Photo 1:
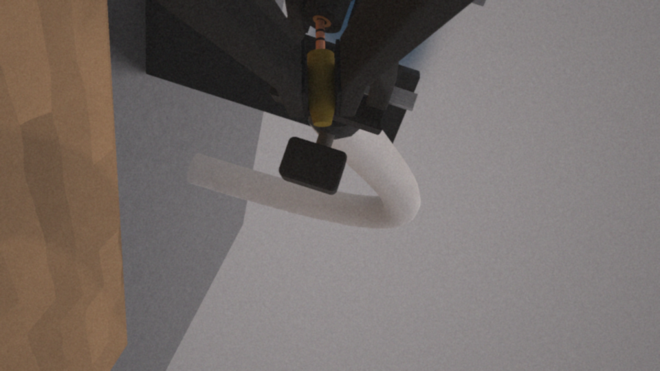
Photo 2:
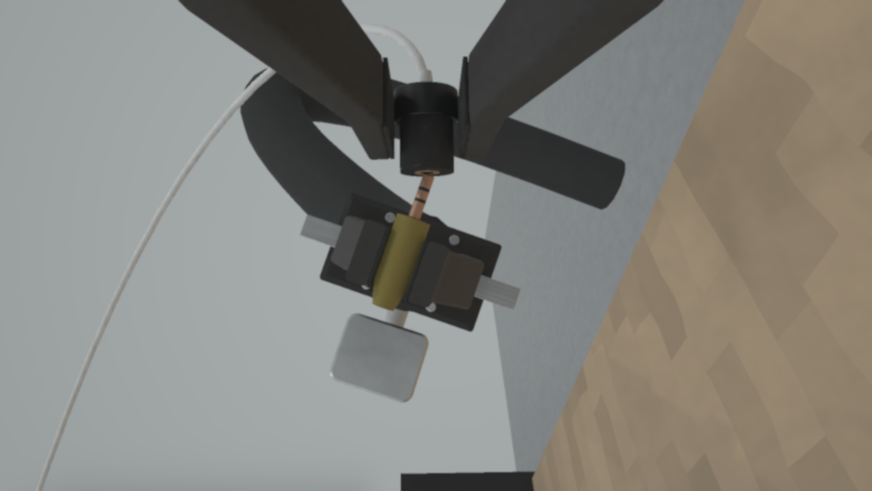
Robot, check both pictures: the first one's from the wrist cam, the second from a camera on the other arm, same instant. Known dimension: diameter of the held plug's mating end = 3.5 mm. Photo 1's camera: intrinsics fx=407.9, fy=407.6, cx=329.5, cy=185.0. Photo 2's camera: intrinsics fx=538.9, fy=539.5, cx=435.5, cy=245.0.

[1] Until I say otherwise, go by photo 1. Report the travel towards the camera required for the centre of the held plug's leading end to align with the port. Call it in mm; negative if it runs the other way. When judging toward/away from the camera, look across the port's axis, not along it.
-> -1
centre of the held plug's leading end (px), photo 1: (319, 20)
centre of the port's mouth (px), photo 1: (321, 21)
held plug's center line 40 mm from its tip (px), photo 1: (322, 120)
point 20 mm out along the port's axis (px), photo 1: (305, 67)
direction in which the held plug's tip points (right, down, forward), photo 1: [-0.03, -0.99, 0.14]
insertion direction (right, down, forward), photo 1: [0.32, -0.94, 0.13]
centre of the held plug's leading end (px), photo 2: (429, 174)
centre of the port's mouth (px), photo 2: (427, 172)
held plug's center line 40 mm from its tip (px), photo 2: (384, 302)
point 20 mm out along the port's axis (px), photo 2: (428, 240)
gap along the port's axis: 1 mm
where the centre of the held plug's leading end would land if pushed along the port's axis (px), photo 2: (429, 173)
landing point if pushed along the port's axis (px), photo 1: (320, 19)

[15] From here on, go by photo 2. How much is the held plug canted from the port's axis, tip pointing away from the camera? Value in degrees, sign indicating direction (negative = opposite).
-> 0

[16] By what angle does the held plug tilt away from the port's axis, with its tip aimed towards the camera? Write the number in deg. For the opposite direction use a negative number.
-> 0
